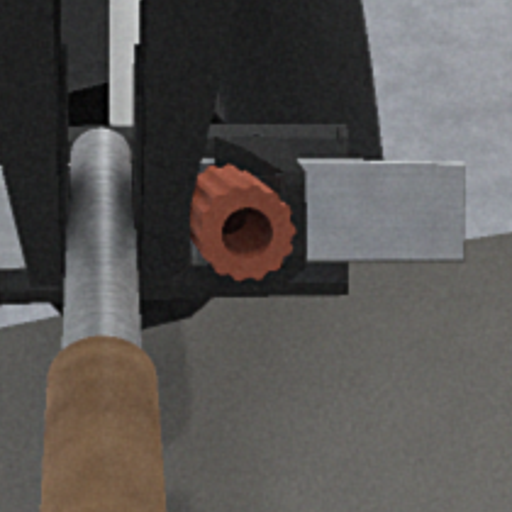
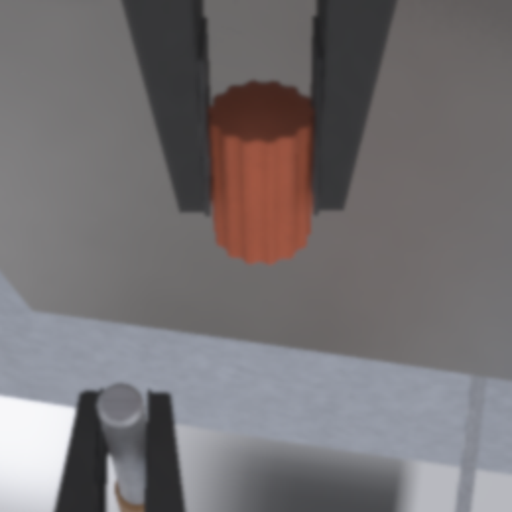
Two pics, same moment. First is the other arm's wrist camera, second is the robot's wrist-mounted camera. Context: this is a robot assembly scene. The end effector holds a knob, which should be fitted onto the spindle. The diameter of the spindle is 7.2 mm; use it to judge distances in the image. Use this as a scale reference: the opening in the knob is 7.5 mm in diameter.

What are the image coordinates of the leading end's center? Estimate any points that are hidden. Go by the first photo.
(247, 233)
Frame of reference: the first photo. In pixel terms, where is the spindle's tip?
(100, 153)
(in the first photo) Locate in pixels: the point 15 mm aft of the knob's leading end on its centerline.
(229, 215)
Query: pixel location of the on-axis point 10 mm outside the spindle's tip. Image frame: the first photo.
(100, 122)
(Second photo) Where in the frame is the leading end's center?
(262, 230)
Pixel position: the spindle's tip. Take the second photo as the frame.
(120, 403)
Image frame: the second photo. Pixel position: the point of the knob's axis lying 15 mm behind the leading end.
(261, 150)
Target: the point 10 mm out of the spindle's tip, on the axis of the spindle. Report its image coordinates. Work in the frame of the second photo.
(115, 379)
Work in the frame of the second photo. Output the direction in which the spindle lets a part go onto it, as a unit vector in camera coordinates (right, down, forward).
[-0.09, 0.35, 0.93]
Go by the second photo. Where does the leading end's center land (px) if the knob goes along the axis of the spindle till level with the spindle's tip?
(254, 287)
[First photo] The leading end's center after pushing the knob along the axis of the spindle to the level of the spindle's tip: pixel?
(261, 298)
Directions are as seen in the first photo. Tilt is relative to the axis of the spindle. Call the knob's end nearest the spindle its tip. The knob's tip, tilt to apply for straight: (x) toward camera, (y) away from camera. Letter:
y
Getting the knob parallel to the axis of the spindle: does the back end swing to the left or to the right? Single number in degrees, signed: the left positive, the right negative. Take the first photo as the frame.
-6
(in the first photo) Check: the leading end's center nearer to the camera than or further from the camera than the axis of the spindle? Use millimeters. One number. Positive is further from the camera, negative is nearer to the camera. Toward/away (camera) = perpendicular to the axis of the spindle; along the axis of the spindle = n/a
23.2
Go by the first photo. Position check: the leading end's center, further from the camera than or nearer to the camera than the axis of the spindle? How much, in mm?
further, 23.2 mm
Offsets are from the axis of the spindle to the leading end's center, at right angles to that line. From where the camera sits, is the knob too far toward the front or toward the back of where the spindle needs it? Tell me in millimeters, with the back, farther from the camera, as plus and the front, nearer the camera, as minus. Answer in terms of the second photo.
+19.8 mm
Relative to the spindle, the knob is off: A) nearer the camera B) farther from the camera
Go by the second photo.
B
